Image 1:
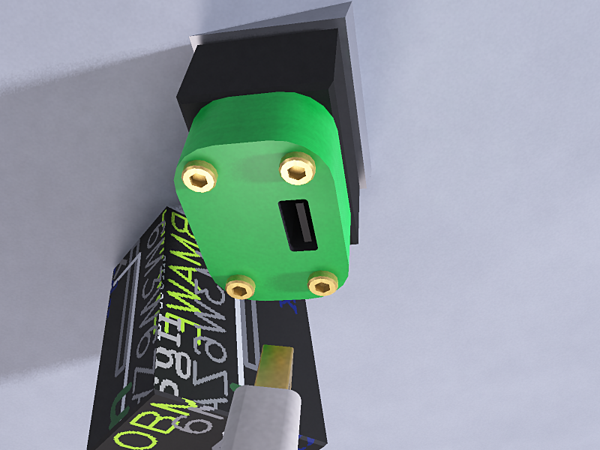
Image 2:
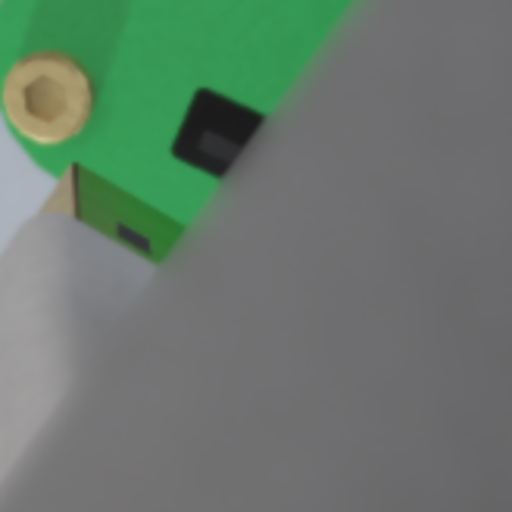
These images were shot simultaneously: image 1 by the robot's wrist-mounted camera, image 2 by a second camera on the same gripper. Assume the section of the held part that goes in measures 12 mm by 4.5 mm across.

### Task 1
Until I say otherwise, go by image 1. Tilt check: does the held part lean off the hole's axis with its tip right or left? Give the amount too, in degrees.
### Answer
2 degrees right
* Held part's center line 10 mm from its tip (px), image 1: (268, 427)
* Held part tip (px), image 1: (276, 377)
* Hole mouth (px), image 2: (271, 161)
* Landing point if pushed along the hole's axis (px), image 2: (239, 125)
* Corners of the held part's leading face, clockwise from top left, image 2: (73, 157), (265, 271), (217, 335), (26, 226)
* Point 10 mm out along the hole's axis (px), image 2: (246, 200)
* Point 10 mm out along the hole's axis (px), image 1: (293, 268)
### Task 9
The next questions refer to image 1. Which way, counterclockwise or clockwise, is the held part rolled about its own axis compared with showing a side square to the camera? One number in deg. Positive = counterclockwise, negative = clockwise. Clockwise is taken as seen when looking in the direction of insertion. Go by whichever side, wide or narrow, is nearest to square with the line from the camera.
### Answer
+5
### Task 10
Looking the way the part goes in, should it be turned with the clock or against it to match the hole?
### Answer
Against it
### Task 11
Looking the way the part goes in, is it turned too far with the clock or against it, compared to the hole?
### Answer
With it
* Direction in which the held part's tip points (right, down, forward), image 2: [-0.07, -0.50, 0.86]
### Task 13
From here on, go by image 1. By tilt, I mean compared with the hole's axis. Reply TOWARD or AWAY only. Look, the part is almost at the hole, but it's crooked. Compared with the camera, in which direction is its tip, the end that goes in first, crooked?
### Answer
AWAY
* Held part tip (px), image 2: (147, 248)
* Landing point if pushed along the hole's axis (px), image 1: (294, 237)
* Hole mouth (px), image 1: (298, 226)
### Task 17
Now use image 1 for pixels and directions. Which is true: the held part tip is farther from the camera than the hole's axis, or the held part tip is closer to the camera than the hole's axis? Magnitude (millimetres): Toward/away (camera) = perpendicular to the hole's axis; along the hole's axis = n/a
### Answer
3.1 mm farther
